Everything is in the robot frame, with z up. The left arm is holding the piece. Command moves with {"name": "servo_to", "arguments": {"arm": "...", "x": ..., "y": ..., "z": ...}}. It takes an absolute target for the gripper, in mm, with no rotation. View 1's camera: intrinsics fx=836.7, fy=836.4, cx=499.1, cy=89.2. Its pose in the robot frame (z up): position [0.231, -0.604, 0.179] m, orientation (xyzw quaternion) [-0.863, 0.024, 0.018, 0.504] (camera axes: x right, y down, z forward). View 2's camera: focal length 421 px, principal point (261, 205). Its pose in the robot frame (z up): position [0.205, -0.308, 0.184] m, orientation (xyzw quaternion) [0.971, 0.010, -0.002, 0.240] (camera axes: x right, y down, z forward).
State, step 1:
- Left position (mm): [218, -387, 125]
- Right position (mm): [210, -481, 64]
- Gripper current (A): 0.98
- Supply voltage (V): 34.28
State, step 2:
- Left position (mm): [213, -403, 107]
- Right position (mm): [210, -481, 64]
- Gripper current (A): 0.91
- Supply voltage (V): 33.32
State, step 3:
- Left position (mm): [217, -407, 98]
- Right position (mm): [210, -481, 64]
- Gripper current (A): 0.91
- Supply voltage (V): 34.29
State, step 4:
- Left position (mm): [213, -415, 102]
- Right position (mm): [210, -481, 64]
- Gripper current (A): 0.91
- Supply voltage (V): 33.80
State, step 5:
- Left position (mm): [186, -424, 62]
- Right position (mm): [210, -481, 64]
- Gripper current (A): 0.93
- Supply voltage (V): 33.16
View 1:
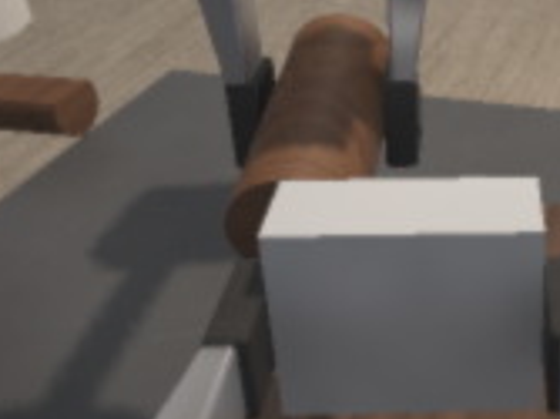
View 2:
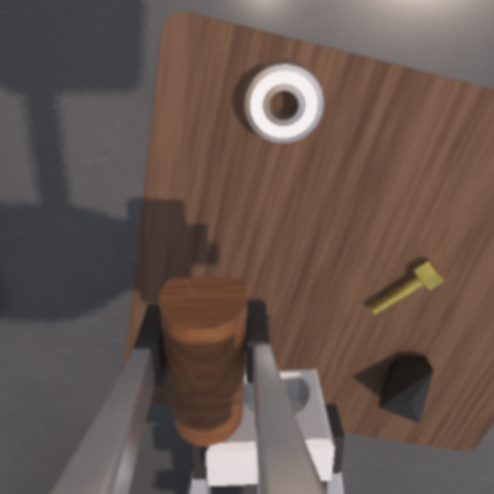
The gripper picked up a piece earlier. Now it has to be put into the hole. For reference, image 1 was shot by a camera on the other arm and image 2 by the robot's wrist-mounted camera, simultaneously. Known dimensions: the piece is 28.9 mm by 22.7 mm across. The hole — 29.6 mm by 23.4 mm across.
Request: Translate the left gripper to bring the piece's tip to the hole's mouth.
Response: {"name": "servo_to", "arguments": {"arm": "left", "x": 214, "y": -428, "z": 48}}
